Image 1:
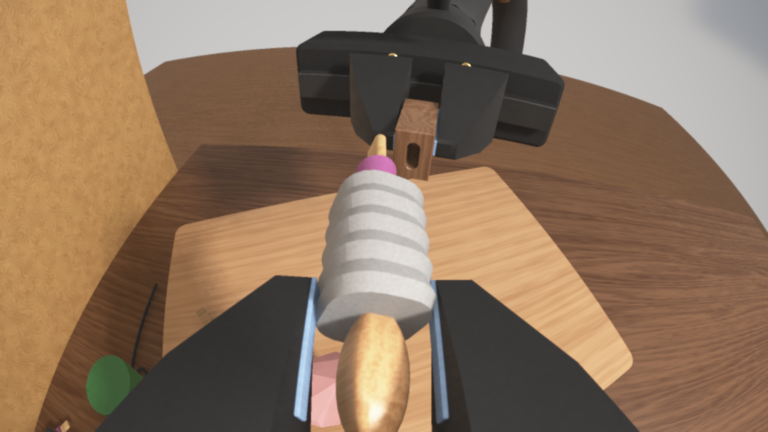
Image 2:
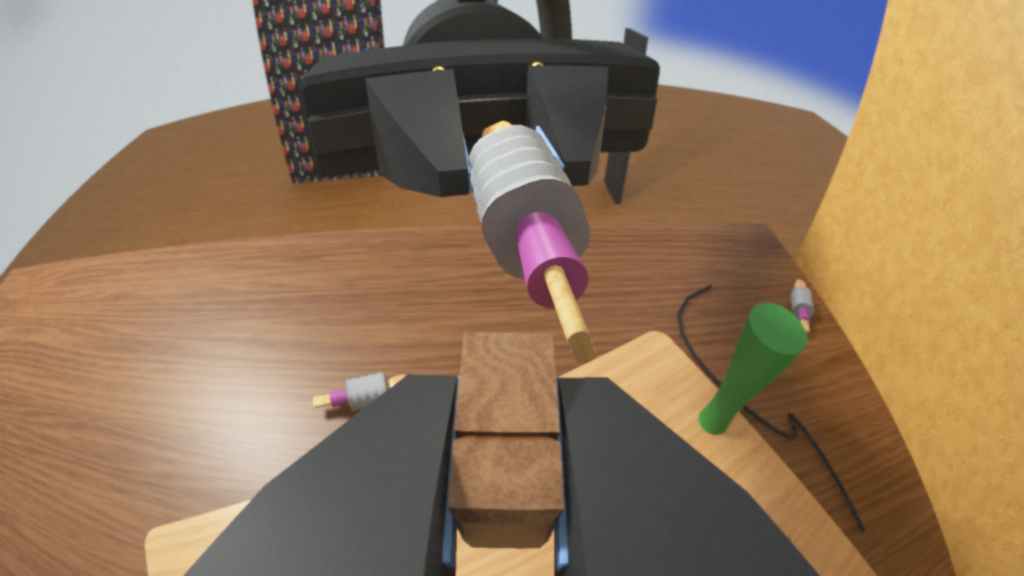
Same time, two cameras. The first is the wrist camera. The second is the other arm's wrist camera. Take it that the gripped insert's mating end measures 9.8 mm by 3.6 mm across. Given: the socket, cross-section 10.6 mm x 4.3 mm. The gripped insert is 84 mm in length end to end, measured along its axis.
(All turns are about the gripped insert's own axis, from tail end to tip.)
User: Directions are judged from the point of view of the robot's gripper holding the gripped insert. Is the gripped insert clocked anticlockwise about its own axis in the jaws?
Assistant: no
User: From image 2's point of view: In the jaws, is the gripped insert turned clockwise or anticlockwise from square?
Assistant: anticlockwise
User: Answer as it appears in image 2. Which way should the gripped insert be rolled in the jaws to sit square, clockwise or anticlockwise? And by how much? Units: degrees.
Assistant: clockwise, 21.7 degrees
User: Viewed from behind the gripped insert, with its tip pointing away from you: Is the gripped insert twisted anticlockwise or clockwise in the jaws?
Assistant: clockwise
